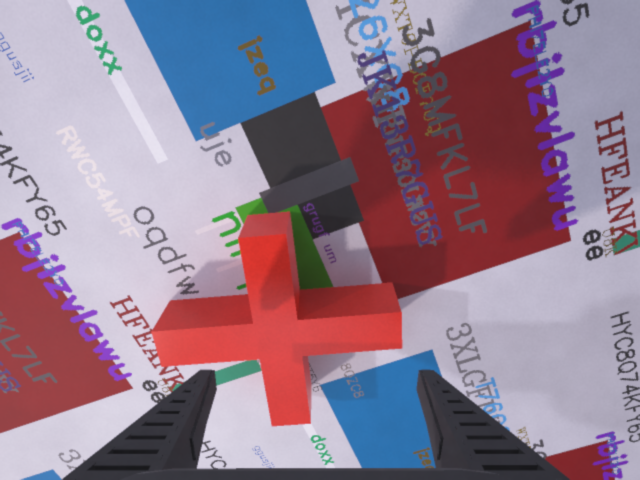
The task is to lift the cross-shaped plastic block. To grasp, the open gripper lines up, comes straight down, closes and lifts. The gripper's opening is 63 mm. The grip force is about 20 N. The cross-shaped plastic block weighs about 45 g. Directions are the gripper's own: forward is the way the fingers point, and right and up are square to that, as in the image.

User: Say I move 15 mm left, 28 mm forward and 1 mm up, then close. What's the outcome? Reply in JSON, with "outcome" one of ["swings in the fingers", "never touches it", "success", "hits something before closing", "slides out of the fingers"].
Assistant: {"outcome": "hits something before closing"}

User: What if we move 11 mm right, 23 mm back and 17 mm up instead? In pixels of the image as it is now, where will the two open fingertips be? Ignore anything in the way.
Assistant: [234, 388] and [486, 388]

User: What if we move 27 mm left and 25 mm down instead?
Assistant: [142, 438] and [330, 438]

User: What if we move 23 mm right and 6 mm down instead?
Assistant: [290, 395] and [488, 395]

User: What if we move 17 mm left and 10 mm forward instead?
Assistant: [171, 358] and [359, 358]
